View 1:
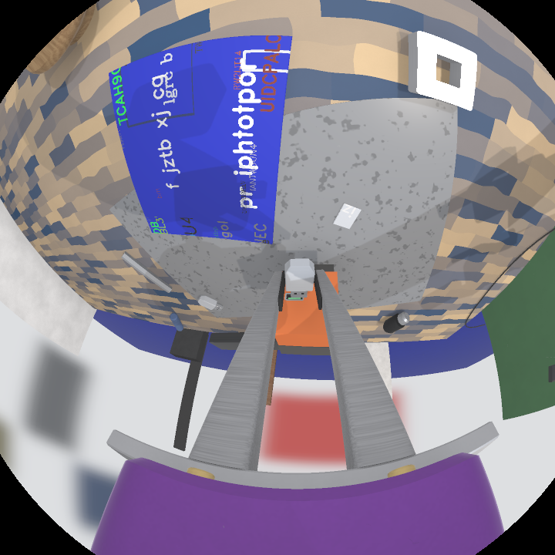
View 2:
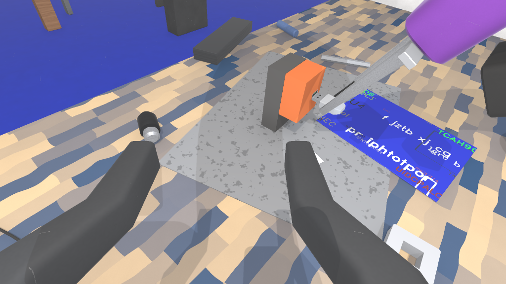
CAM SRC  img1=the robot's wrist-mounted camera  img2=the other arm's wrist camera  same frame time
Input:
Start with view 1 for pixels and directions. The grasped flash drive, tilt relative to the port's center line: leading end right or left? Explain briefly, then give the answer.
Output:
Leading end at (298, 295)
30 mm back along its center line: (299, 269)
If it were straight, that would be at (296, 269)
The difference has a component of 3.4 px right
At about 1.58 px/mm, that's 3.4 / 1.58 = 2.2 mm
Its back end leans asin(2.2 / 30) = 4° that way, so its leading end points left
Answer: left
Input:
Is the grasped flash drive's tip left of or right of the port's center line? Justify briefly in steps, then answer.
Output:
Leading end at (298, 295), port at (294, 296)
Gap along the axis ≈ 1.5 mm
Pushed straight in, it lands at (298, 296)
Its miss has a component of 4.5 px right
Scale that way ≈ 1.32 px/mm
Offset = 4.5 / 1.32 = 3.4 mm
Answer: right
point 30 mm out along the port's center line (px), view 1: (291, 271)
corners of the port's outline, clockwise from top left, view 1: (286, 293), (302, 294), (302, 299), (286, 299)
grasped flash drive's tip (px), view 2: (314, 95)
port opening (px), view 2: (314, 93)
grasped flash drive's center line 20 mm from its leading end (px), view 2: (329, 103)
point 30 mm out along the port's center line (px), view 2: (337, 104)
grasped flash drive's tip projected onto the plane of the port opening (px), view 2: (313, 95)
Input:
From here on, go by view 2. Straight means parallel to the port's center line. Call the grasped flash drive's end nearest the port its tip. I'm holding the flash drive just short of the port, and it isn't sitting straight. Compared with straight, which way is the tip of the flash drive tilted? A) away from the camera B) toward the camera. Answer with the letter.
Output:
A
